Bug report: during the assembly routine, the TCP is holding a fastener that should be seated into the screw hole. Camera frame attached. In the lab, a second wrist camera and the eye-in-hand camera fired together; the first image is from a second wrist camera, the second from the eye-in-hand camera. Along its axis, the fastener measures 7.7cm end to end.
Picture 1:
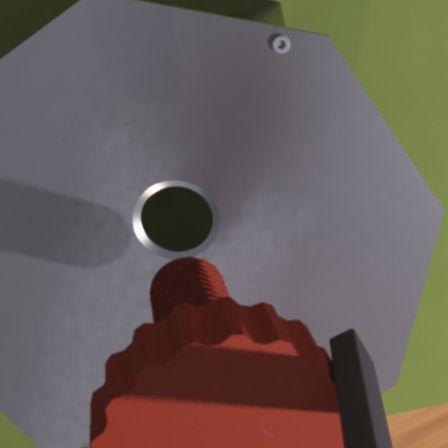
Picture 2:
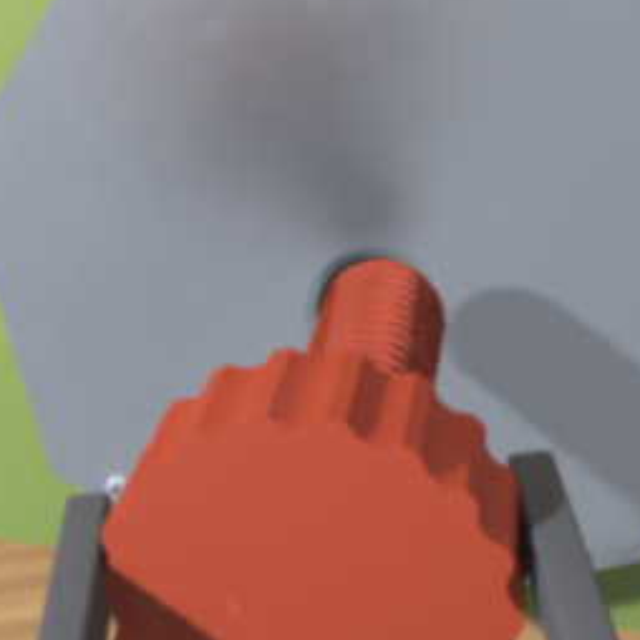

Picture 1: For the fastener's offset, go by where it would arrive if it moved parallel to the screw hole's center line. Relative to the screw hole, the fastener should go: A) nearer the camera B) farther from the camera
A
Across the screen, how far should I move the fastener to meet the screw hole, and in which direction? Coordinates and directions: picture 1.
6 mm to the left
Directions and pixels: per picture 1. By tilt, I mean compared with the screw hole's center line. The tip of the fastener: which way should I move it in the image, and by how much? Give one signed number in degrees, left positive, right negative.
-9°
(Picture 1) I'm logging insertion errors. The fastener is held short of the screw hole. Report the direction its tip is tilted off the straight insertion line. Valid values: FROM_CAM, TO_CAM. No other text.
FROM_CAM
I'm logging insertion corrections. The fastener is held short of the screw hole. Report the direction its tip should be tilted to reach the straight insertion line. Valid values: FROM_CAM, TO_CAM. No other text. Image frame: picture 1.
TO_CAM
